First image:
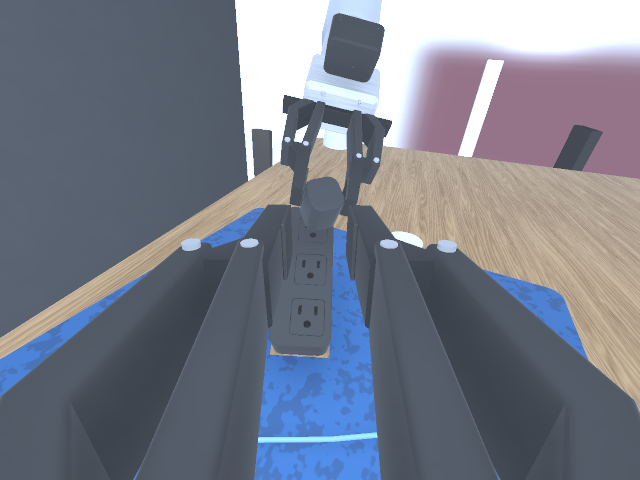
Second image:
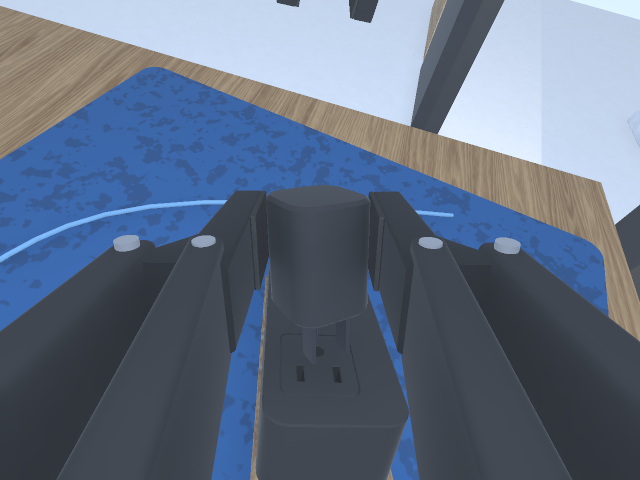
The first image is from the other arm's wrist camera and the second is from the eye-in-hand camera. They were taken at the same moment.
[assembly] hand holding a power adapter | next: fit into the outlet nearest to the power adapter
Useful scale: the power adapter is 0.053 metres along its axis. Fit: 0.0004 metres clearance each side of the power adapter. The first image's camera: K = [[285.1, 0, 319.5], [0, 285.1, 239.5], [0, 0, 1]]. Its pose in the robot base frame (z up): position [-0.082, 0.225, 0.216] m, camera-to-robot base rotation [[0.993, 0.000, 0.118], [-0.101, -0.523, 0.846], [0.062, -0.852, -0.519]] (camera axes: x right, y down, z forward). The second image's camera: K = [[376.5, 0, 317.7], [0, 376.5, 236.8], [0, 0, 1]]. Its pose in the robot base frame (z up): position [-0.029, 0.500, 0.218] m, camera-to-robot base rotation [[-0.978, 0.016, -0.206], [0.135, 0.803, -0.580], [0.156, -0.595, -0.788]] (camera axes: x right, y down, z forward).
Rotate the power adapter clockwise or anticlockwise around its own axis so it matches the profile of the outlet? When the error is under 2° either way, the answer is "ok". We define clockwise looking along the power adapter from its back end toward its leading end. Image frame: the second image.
clockwise
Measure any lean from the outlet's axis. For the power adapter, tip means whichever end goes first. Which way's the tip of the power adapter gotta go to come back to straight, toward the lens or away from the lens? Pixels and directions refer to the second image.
Away
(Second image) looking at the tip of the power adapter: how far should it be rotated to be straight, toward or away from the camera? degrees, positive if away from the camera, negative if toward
+6°
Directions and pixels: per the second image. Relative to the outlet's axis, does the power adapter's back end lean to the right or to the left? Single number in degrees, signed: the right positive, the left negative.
-9
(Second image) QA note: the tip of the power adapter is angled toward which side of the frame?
Right
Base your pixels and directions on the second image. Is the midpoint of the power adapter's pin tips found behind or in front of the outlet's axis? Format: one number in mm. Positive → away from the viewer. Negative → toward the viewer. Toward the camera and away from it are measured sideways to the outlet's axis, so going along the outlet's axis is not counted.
-0.5
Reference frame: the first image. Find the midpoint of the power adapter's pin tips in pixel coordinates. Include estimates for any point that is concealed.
[314, 224]
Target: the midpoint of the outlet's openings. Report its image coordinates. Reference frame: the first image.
[313, 229]
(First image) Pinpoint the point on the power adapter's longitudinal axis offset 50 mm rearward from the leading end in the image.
[324, 194]
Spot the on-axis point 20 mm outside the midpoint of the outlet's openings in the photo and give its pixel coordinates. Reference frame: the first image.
[314, 216]
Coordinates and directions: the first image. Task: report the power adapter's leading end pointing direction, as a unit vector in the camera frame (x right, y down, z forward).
[-0.17, 0.40, 0.90]
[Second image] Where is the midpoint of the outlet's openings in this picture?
[317, 362]
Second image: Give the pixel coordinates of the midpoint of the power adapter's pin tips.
[319, 345]
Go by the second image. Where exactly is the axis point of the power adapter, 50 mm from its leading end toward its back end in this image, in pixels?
[316, 204]
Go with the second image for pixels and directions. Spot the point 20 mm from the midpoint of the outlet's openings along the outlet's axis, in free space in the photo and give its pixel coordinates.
[325, 317]
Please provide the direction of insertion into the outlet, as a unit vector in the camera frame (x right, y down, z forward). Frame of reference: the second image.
[-0.13, 0.89, 0.43]
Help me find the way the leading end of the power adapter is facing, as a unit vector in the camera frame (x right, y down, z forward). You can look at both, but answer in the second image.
[0.01, 0.95, 0.32]
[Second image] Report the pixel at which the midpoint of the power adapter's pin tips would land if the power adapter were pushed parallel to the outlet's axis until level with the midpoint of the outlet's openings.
[316, 362]
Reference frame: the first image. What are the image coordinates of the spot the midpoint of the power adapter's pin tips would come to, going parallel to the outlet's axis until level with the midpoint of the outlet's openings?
[314, 229]
